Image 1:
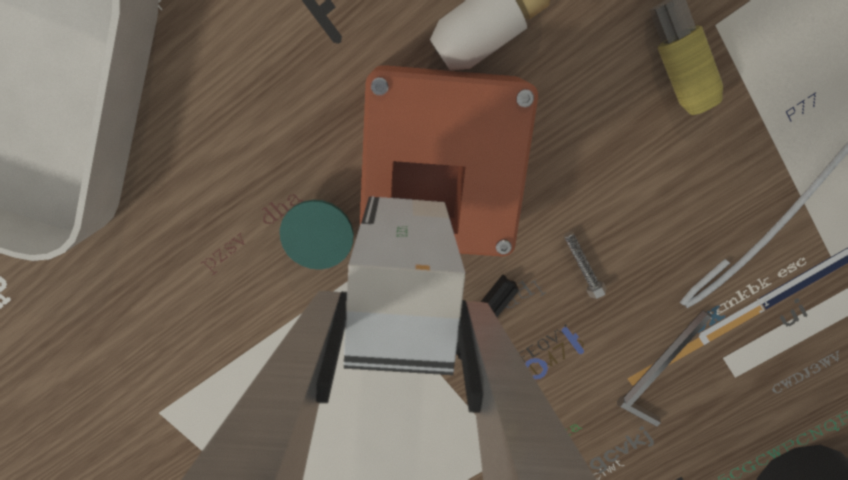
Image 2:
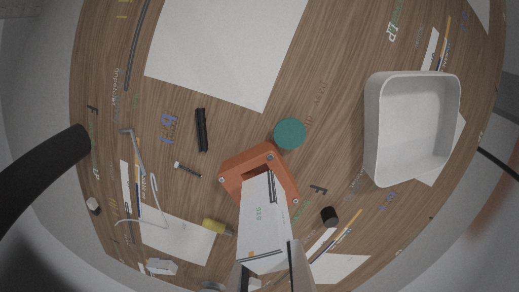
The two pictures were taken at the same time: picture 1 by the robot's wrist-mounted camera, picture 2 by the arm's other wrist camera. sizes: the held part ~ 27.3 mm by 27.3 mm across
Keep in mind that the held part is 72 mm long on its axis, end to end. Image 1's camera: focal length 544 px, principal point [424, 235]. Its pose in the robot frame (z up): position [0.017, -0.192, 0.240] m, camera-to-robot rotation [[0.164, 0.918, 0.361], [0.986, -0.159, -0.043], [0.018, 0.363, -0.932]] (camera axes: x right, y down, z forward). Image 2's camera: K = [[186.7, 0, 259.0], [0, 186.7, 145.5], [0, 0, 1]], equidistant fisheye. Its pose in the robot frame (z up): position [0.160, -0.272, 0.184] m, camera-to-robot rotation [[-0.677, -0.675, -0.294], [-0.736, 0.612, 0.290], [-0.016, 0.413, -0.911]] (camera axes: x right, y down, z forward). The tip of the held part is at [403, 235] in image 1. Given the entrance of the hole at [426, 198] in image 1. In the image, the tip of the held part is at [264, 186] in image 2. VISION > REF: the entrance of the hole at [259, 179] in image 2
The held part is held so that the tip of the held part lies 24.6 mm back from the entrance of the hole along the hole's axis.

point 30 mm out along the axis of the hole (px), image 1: [428, 224]
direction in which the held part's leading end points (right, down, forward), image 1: [-0.03, -0.29, 0.96]
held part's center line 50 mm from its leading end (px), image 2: [266, 234]
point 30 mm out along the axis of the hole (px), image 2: [259, 199]
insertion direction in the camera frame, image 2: [0.02, -0.41, 0.91]
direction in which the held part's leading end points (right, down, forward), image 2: [-0.02, -0.48, 0.88]
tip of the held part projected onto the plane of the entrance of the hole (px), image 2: [263, 171]
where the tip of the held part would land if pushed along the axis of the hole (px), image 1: [404, 213]
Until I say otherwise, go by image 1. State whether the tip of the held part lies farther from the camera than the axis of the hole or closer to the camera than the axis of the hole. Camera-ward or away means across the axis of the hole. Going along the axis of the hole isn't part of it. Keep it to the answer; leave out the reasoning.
farther
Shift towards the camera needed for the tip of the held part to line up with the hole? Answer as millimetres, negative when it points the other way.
6.3
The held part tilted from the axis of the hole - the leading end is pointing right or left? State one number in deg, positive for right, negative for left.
-1
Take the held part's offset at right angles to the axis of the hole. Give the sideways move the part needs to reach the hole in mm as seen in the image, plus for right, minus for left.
+8.8 mm
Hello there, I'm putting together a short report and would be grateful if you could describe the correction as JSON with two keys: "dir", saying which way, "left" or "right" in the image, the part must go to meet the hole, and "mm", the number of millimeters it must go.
{"dir": "right", "mm": 8.8}
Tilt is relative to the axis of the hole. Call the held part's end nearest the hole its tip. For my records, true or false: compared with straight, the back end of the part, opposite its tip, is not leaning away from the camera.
True
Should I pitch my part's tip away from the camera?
No.
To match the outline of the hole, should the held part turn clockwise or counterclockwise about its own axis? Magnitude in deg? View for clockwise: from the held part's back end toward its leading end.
counterclockwise, 1 degree
